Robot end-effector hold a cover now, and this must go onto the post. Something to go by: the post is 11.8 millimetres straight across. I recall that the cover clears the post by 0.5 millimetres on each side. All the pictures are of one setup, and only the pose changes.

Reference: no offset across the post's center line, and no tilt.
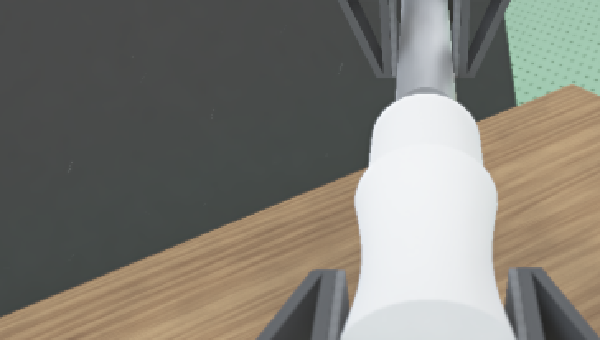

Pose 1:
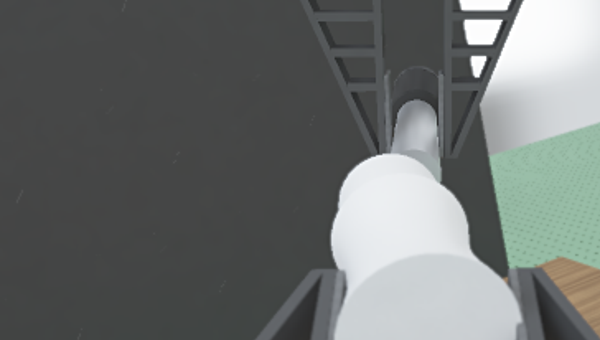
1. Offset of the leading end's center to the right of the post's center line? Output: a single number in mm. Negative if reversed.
-4.2
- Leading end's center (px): (390, 203)

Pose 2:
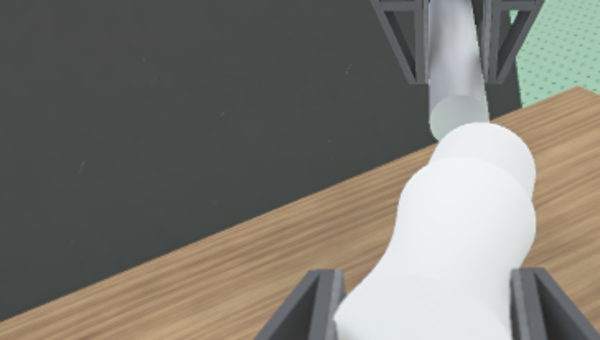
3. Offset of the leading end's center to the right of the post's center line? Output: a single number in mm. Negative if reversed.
3.4
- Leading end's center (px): (482, 172)

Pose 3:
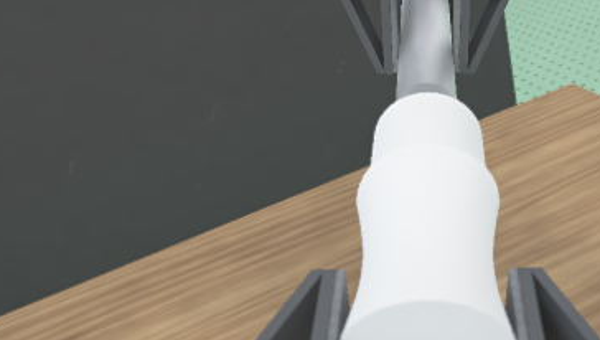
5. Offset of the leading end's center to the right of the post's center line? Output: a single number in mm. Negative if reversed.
0.3
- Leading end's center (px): (428, 141)

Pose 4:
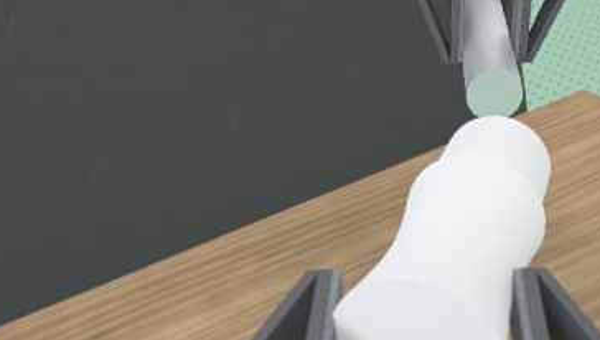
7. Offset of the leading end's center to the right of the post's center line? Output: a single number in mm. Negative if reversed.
-1.8
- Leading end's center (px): (497, 166)
